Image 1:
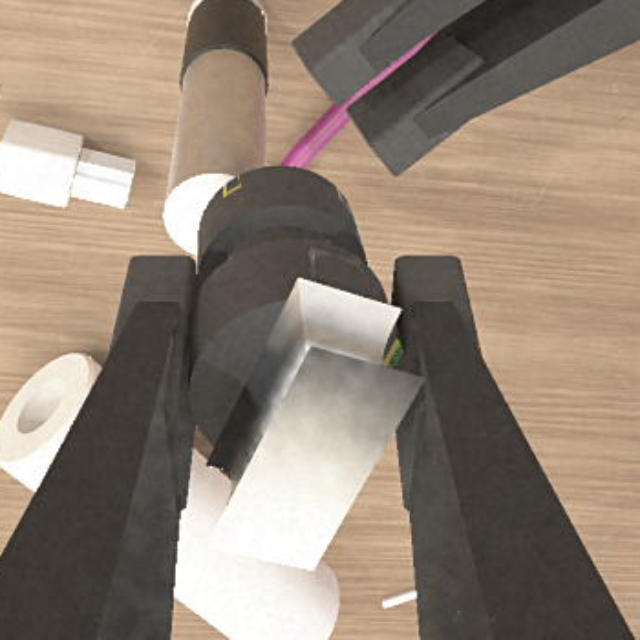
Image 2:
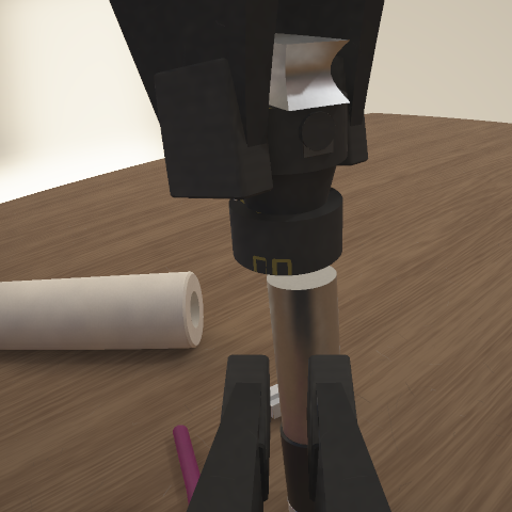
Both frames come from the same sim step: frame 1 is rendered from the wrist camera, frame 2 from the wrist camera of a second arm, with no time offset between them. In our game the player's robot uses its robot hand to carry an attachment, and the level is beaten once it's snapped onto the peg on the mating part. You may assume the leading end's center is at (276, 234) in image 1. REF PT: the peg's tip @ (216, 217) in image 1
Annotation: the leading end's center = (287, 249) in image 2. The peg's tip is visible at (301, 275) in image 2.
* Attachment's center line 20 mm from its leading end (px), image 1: (288, 312)
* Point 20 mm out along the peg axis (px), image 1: (211, 295)
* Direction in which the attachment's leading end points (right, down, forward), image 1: [-0.10, -0.40, 0.91]
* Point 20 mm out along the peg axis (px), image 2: (295, 199)
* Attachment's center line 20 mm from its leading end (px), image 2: (284, 166)
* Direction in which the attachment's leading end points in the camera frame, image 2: [0.04, 0.88, 0.47]
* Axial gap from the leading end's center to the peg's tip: 11 mm
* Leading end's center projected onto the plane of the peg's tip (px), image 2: (291, 293)
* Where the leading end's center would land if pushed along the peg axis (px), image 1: (274, 194)
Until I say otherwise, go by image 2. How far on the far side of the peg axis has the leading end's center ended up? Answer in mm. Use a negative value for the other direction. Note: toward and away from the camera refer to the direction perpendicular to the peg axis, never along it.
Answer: -11
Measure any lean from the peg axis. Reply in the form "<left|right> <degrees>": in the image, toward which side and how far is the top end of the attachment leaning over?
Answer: right 2.3
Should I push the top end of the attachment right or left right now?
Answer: Left
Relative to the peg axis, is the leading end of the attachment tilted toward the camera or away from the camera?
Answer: Away
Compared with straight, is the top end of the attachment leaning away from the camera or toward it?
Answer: Toward
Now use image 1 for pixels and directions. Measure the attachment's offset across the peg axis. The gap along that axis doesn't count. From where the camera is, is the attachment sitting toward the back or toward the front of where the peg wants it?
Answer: front
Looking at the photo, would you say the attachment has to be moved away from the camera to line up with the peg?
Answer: Yes
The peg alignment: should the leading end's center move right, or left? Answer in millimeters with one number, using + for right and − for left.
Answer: -10
